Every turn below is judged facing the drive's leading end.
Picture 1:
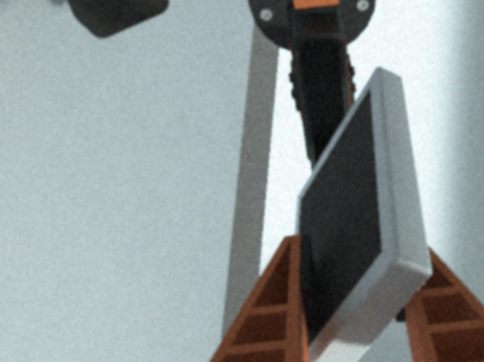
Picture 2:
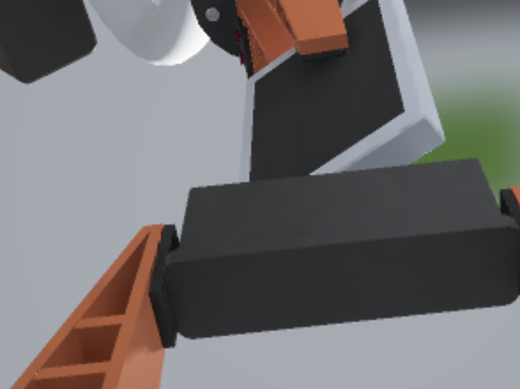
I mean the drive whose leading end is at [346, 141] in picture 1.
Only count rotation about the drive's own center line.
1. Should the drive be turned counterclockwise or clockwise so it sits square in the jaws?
clockwise
